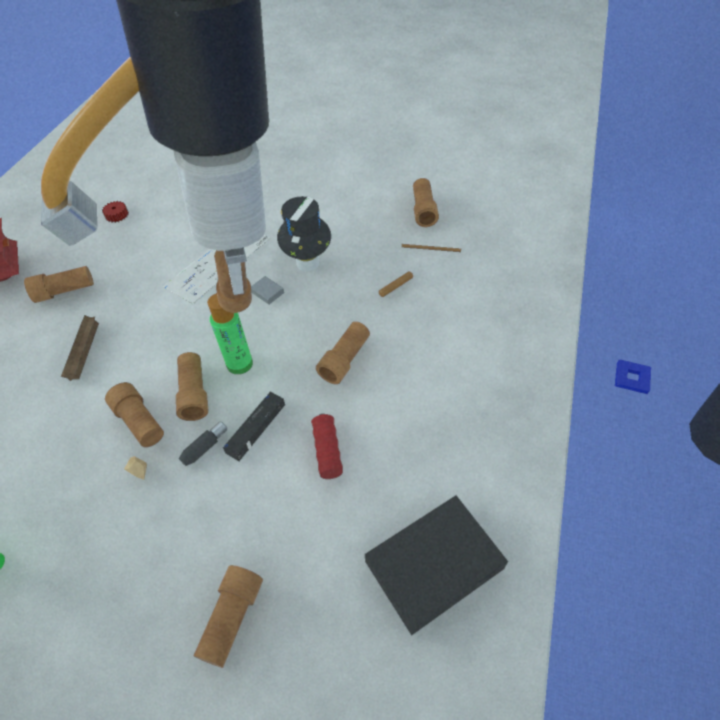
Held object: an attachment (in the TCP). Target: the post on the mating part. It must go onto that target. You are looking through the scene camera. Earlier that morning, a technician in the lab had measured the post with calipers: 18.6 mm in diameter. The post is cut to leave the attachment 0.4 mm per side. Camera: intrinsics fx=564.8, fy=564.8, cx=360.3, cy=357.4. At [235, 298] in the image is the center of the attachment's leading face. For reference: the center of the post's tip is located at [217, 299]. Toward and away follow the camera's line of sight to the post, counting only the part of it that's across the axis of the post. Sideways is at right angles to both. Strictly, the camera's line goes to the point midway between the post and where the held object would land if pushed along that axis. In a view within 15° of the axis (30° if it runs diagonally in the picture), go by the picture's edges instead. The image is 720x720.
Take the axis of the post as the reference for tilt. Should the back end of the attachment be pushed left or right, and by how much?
Left, 4°
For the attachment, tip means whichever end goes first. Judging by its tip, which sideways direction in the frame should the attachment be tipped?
Right
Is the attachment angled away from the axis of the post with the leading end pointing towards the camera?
no
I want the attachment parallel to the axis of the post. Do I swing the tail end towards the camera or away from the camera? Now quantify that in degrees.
15° away
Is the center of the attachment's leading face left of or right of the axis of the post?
right
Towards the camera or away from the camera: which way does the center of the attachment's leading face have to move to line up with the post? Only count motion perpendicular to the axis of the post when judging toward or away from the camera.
away
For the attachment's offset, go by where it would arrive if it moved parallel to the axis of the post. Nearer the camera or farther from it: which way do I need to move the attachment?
Farther from it.
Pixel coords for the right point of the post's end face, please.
[226, 296]
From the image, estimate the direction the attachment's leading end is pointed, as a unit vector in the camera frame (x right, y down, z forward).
[-0.13, 0.41, 0.90]
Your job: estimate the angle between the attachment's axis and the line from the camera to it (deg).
31
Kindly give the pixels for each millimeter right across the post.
1.2
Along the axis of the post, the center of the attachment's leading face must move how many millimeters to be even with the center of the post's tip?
3.7 mm
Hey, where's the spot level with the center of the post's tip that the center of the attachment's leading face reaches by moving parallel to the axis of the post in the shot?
[235, 301]
